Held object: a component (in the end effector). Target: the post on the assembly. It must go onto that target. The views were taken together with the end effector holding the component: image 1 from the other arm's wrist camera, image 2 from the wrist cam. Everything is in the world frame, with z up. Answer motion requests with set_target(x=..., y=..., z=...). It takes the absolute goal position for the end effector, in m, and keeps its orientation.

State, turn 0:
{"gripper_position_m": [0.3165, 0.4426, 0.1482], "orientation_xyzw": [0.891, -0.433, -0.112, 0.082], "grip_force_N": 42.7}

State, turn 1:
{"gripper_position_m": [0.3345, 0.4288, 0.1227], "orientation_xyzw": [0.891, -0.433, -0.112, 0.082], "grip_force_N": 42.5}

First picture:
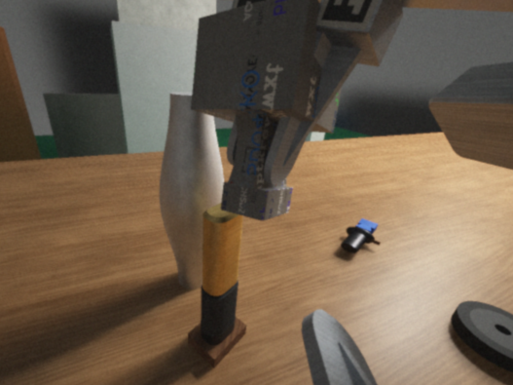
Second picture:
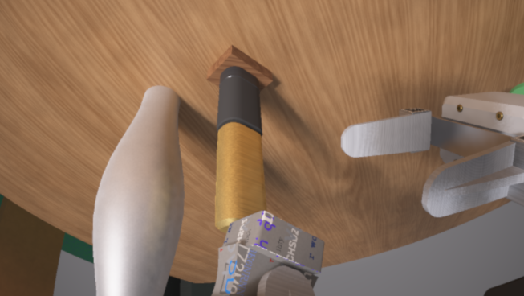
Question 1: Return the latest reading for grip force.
42.5 N

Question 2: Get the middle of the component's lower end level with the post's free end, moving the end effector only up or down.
set_target(x=0.3345, y=0.4288, z=0.1163)

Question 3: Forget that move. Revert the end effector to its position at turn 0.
set_target(x=0.3165, y=0.4426, z=0.1482)
